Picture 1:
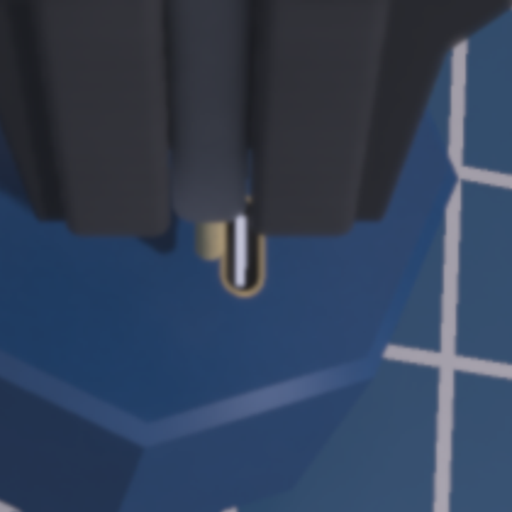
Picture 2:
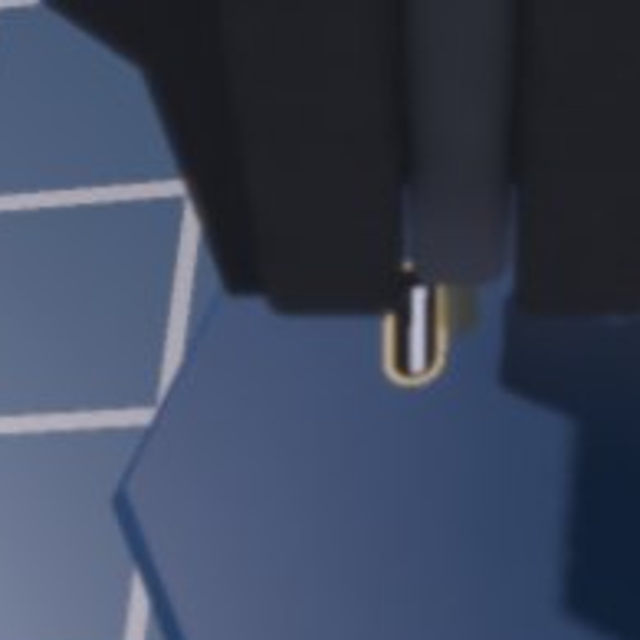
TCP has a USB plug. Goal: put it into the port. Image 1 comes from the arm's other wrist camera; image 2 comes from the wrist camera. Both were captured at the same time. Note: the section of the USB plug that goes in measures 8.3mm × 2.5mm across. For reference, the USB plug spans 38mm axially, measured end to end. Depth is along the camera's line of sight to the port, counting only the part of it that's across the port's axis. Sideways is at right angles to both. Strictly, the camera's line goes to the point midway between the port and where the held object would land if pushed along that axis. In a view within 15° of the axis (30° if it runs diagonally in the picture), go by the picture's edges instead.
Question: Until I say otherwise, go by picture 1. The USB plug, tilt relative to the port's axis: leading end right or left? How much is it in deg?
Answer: Right, 12.2°
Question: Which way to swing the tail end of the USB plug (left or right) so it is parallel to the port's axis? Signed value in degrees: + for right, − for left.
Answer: 12.2
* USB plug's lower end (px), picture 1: [209, 218]
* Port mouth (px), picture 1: [242, 245]
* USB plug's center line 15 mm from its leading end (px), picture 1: [209, 99]
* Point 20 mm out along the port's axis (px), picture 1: [301, 109]
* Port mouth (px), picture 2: [415, 322]
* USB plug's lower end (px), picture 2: [459, 282]
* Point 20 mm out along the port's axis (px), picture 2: [337, 97]
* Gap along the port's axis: 3 mm
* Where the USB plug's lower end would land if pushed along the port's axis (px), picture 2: [469, 316]
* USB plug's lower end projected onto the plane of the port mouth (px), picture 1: [201, 239]
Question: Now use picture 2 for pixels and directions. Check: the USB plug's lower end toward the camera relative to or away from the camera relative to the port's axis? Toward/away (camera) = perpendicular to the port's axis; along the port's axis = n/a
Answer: Toward
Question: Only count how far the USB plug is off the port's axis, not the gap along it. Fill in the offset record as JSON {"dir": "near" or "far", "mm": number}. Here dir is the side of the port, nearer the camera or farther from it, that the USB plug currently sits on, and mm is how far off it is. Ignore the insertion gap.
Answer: {"dir": "near", "mm": 1}
